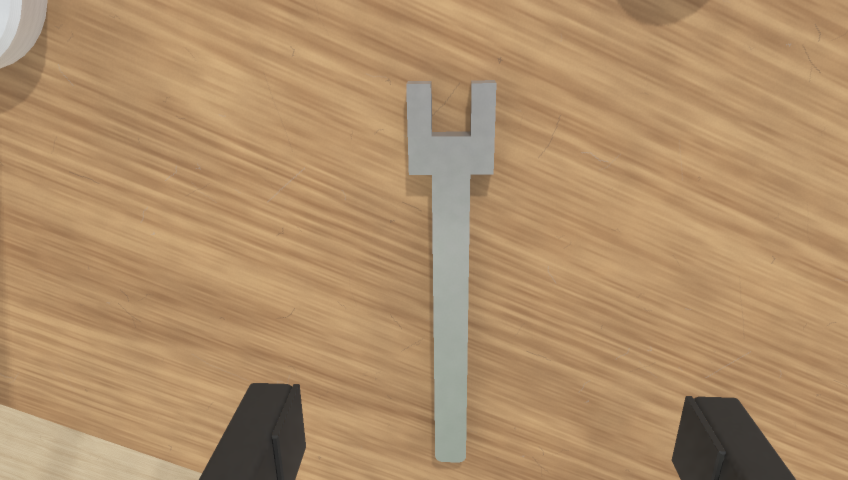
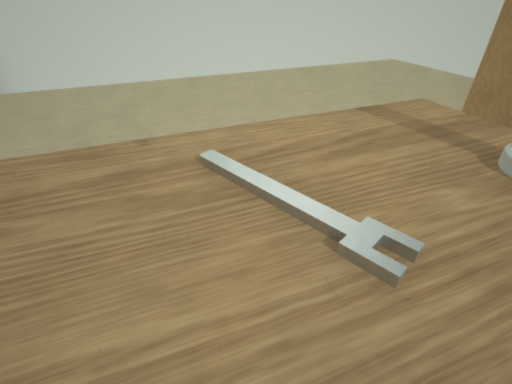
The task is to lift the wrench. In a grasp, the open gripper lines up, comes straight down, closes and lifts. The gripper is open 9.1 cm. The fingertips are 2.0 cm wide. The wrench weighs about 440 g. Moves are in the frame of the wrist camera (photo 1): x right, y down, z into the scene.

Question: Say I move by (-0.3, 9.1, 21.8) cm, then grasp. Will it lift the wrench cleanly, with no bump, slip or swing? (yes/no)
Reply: no

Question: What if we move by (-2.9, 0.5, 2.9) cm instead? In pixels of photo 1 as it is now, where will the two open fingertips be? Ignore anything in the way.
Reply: (228, 401) and (534, 411)

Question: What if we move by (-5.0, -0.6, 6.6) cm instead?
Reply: (203, 341) and (453, 348)

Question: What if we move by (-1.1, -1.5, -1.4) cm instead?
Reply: (240, 367) and (655, 380)

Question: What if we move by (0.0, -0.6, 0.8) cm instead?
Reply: (309, 383) and (663, 394)

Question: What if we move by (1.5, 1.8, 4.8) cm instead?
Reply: (378, 425) and (656, 434)
